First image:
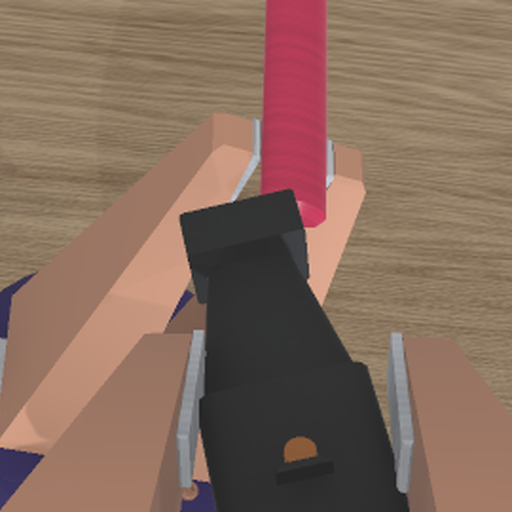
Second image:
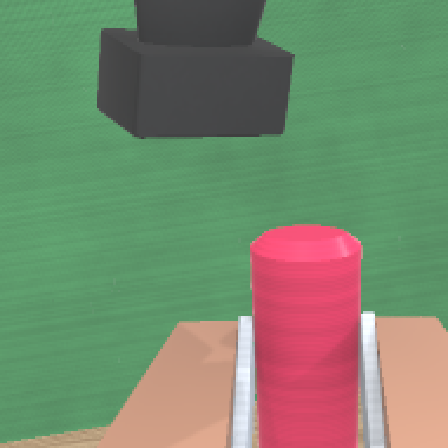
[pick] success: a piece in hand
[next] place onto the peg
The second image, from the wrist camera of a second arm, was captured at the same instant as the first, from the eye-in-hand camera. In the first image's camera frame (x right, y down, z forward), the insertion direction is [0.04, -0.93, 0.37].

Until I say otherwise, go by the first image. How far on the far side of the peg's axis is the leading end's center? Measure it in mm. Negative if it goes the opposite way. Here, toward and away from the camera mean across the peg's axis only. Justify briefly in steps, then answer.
The first image: leading end at (239, 226), peg at (293, 219)
The second image: leading end at (189, 122), peg at (305, 232)
Let g be the gap along the axis, d the offset away from the first image's camera, and s the offset to the right in the first image
s ≈ -8.2 mm
In the first image it looks 0.9 mm out along the axis: 0.83 g + 0.56 d + 0.02 s = 0.9
In the second image it looks 11.7 mm out along the axis: 0.86 g - 0.47 d + 0.19 s = 11.7
Solving: g = 9.1 mm, d = -11.6 mm
Answer: -11.6
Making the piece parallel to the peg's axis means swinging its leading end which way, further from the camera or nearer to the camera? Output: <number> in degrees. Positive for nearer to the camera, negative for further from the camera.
+8
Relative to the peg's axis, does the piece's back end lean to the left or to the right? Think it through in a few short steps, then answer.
Leading end at (239, 226)
30 mm back along its center line: (281, 391)
If it were straight, that would be at (232, 410)
The difference has a component of 48.4 px to the right
At about 7.34 px/mm, that's 48.4 / 7.34 = 6.6 mm
Its back end leans asin(6.6 / 30) = 13° that way, so its leading end points to the left
Answer: Right
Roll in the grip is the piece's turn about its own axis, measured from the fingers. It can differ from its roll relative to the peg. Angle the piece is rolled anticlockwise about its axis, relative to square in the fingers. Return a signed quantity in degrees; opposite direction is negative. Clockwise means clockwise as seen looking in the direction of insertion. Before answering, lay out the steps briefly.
Across its leading end, its midline runs from (183, 239) to (295, 213)
Square in the fingers, that would run from (183, 236) to (295, 216)
So it's rolled about 5° anticlockwise
Answer: +5
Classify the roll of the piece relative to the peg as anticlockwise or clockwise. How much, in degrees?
29 deg anticlockwise
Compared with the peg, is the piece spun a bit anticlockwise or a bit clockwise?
anticlockwise
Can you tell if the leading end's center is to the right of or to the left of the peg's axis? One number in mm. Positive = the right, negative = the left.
-8.2
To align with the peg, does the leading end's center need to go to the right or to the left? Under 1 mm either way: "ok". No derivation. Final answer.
Right
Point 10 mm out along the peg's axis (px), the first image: (292, 273)
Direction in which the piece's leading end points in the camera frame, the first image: [-0.18, -0.85, 0.50]
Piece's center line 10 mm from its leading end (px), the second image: (199, 23)
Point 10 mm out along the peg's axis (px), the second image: (304, 144)
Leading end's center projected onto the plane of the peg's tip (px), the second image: (195, 199)
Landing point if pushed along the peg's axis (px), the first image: (241, 175)
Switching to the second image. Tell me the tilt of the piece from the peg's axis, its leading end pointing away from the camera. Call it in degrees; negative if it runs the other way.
-12
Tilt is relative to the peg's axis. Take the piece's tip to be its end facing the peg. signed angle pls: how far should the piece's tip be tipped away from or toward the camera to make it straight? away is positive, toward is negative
+12°
